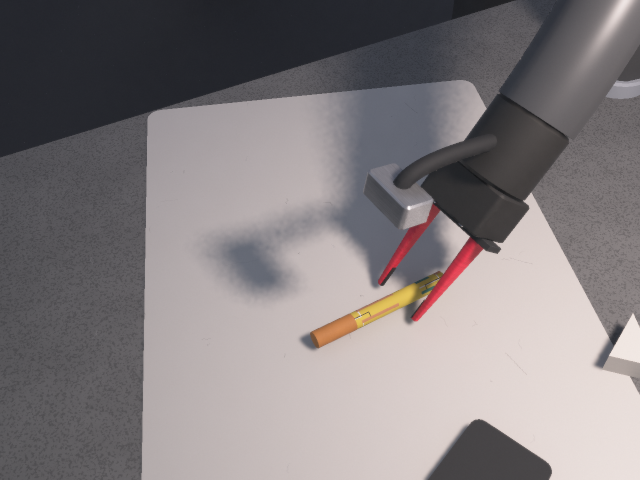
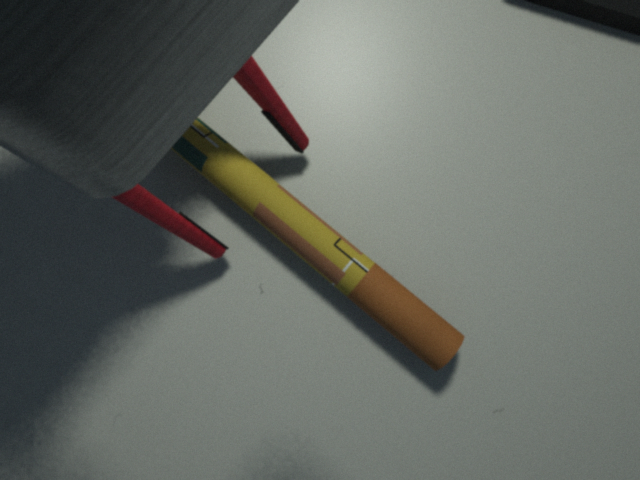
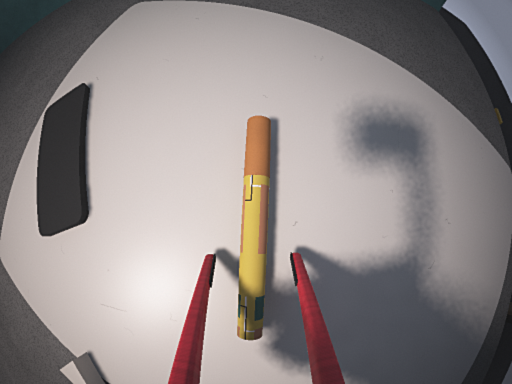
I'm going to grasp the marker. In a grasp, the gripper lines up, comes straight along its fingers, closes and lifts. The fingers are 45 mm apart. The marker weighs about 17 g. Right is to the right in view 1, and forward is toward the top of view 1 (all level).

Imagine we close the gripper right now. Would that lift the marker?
Yes
